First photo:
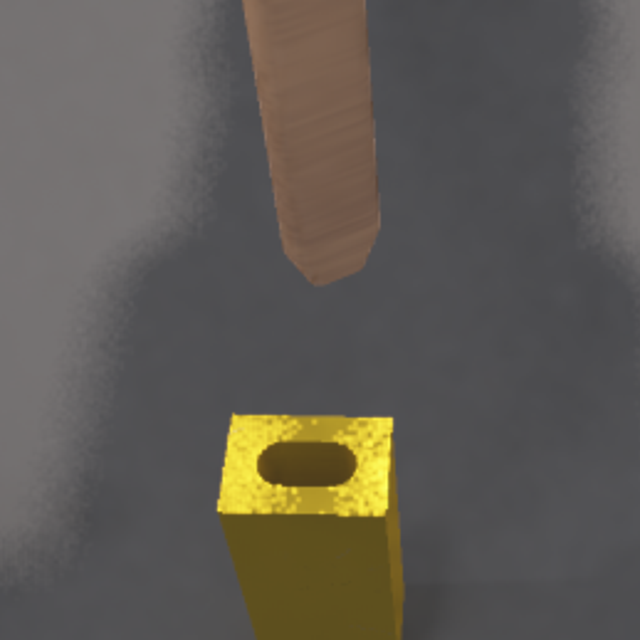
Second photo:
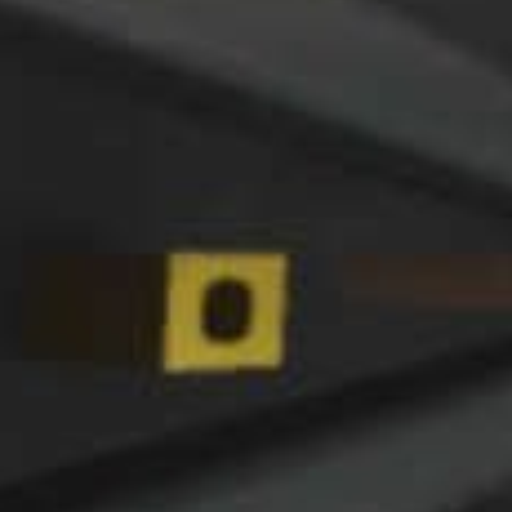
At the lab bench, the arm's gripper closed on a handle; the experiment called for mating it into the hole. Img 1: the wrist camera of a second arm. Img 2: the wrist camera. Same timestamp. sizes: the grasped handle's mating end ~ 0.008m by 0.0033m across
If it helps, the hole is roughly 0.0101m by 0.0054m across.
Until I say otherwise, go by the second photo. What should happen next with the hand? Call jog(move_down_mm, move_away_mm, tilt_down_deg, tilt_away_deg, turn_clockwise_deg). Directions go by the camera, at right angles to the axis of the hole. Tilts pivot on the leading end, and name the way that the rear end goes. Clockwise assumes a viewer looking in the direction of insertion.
jog(5.1, 0.0, 0, 0, 30)
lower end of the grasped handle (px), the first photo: (336, 269)
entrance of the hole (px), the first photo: (306, 463)
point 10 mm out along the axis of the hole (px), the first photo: (296, 404)
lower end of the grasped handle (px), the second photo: (351, 277)
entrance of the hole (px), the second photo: (227, 310)
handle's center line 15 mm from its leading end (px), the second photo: (420, 278)
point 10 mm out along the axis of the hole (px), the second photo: (267, 312)
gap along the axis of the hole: 28.9 mm
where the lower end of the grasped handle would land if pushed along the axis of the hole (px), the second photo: (230, 275)
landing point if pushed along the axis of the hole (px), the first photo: (358, 465)
